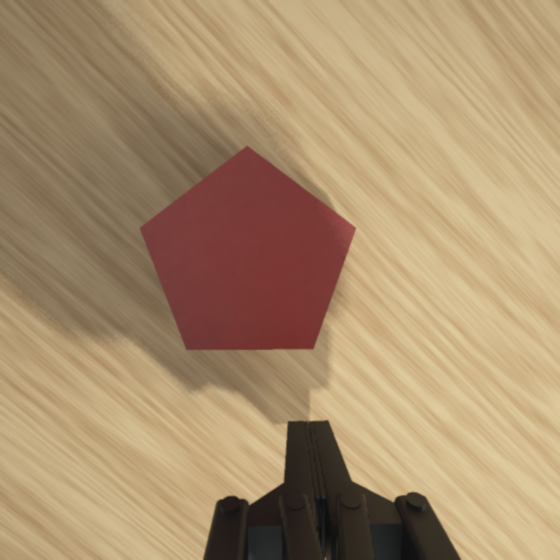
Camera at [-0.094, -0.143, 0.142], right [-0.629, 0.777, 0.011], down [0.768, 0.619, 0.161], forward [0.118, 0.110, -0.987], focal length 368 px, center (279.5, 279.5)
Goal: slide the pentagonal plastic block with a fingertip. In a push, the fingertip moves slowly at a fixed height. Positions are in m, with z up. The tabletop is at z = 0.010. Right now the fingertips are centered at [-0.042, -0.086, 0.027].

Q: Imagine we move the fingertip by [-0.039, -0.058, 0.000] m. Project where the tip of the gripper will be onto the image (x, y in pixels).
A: [244, 250]

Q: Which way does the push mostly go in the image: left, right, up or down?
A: up

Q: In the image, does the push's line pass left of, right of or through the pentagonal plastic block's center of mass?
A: Through it

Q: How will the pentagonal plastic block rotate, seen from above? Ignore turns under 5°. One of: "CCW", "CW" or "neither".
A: neither

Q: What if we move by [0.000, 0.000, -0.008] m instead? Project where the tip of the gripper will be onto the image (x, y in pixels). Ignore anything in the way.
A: [306, 431]

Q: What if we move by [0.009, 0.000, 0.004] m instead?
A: [290, 471]

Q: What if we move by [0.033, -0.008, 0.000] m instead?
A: [229, 499]
